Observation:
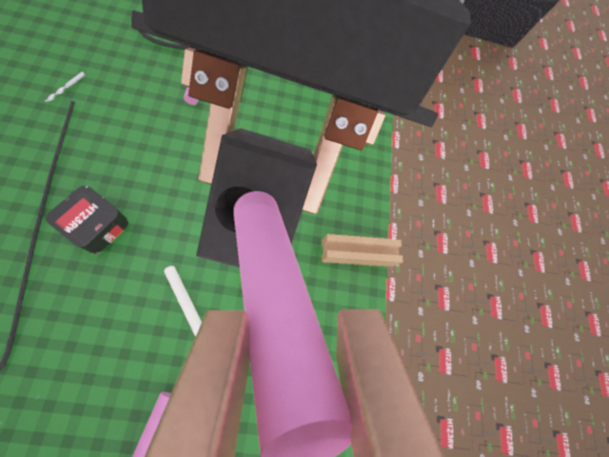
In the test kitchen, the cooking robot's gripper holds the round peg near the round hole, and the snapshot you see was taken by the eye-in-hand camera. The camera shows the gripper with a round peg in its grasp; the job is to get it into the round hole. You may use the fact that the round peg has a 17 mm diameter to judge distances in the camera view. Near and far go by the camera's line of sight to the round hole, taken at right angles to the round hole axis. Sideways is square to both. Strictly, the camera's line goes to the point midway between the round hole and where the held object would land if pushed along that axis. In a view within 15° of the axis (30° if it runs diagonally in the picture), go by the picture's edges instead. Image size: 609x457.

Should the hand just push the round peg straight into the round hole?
Not yet. Swing the round peg's tail end 16° to the left and 7° toward the viewer, pivoting on its leading end. Move the round peg 6.1 mm to the left and 4.9 mm away from the viewer. Then push it straight in.
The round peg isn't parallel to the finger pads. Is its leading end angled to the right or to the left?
Left
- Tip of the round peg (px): x=256, y=211
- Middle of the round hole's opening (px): x=239, y=210
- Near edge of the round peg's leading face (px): x=265, y=192
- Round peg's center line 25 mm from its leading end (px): x=265, y=249
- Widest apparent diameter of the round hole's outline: 50 px
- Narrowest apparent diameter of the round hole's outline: 46 px
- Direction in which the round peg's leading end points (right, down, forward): [-0.22, -0.53, 0.82]
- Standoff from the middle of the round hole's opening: 6.8 mm
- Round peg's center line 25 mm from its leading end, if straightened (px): x=247, y=235
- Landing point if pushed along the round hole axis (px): x=257, y=206
